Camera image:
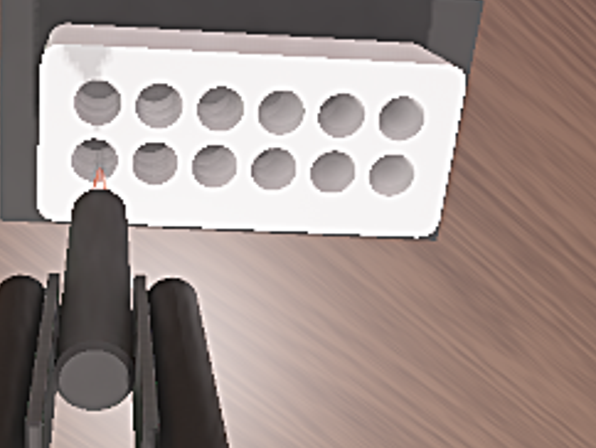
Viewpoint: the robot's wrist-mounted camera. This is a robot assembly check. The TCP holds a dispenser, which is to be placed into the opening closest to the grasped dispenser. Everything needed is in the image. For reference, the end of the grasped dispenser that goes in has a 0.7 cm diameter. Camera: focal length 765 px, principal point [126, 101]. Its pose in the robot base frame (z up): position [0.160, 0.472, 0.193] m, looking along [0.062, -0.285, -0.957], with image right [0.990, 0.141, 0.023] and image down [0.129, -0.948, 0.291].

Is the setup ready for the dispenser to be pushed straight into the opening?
Yes. It's lined up and straight, so slide it straight in.
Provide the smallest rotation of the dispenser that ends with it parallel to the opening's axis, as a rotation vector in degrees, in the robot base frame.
[0, 0, 0]
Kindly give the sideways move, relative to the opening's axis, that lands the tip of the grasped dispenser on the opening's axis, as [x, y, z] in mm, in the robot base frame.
[-1.5, -1.1, 0.0]
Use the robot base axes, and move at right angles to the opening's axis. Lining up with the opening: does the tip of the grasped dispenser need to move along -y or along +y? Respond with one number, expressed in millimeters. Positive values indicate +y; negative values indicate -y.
-1.1
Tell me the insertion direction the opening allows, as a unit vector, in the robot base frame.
[0.00, 0.00, -1.00]
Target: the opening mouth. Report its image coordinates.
[94, 160]
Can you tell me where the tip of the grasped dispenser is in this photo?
[100, 170]
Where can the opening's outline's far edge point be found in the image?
[93, 182]
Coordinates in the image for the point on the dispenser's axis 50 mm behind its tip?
[97, 268]
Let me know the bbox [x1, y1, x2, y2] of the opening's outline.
[71, 138, 118, 182]
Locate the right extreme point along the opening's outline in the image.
[118, 161]
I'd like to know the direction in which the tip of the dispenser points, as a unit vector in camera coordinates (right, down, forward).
[-0.02, -0.29, 0.96]
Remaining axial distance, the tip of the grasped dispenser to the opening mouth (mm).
9.4 mm
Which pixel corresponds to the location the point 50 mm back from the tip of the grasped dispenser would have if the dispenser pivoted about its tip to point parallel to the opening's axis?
[97, 269]
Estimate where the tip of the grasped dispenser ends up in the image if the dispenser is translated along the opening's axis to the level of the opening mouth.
[100, 157]
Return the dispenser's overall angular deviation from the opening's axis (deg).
0 degrees
